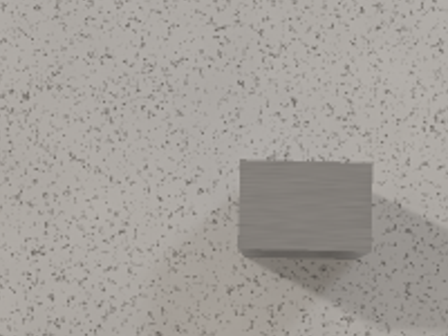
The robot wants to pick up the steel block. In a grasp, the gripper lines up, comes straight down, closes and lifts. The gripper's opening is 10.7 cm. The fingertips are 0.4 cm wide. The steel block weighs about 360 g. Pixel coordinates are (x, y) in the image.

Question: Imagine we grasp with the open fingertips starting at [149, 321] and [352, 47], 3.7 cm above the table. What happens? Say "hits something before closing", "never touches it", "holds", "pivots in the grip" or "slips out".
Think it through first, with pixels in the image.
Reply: Way in: clear.
The fingers overlap it by 0.5 cm from their tips.
They meet a corner or a slope.
That's too steep for friction to hold.
Answer: slips out
